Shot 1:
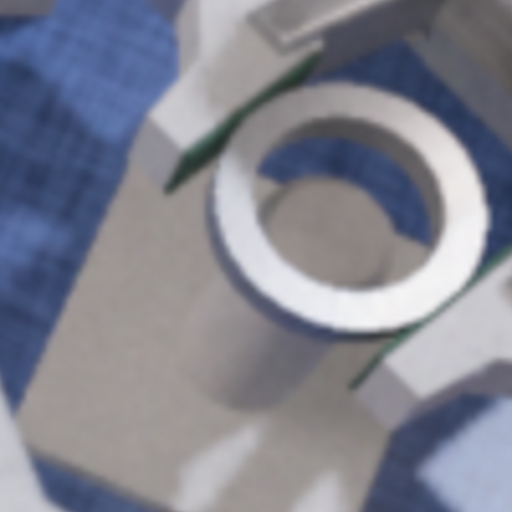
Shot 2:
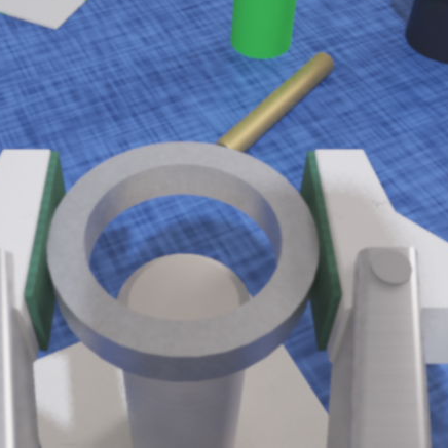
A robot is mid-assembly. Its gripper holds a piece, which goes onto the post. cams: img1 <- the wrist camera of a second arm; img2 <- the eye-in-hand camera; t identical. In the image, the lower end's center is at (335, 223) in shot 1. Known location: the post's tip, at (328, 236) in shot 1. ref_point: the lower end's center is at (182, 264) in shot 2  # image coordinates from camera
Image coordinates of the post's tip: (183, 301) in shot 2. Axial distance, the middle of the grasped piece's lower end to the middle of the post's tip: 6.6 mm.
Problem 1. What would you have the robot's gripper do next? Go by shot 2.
It's lined up and straight, so guide it straight on.
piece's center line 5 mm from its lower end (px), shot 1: (346, 207)
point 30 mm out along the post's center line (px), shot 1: (400, 137)
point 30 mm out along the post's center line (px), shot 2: (184, 144)
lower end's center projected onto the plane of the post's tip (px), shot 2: (182, 292)
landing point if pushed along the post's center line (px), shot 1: (320, 243)

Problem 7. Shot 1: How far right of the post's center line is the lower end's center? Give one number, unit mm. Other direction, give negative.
-1.1

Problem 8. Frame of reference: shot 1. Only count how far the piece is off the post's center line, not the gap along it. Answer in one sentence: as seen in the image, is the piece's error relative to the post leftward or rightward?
Its error is leftward.
